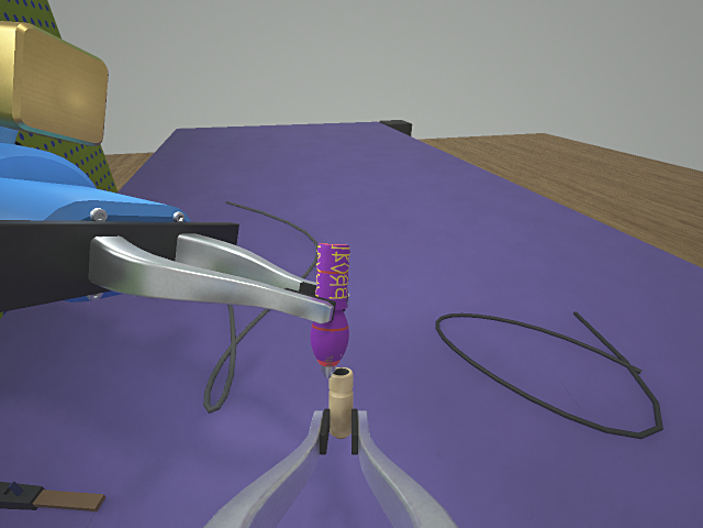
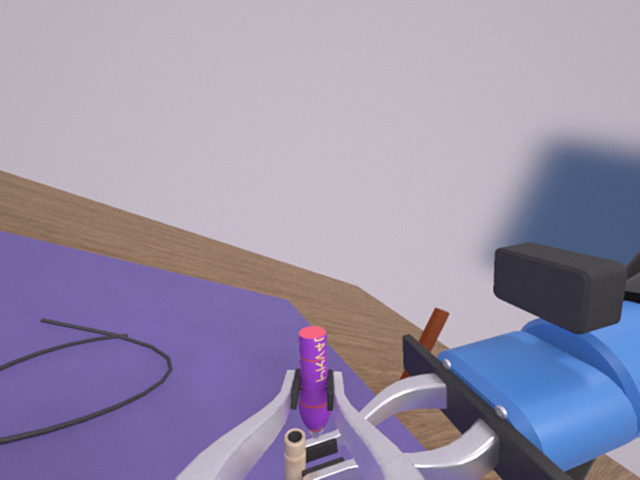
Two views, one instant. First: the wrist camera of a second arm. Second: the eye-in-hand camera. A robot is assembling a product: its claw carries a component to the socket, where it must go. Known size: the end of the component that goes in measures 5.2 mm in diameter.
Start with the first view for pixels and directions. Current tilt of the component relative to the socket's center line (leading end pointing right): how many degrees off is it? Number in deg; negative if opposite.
-3

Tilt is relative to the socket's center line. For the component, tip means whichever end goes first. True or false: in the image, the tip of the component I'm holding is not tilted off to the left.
False

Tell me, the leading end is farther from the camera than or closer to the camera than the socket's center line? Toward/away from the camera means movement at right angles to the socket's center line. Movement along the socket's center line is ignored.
closer

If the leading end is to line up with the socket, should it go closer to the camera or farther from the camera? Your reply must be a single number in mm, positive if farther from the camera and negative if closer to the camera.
7.4

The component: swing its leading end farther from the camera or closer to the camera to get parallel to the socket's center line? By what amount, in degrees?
2° farther
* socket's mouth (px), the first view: (340, 371)
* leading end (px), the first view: (327, 377)
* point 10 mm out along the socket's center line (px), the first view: (340, 344)
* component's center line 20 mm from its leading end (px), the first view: (330, 317)
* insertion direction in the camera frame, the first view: [0.00, 0.99, 0.12]
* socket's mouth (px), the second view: (294, 436)
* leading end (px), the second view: (316, 436)
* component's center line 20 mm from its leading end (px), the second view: (314, 390)
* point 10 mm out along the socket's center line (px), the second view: (295, 414)
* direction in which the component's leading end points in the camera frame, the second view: [0.03, 0.99, 0.16]
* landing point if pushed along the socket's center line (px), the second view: (316, 440)
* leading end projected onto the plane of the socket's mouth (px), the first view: (327, 381)
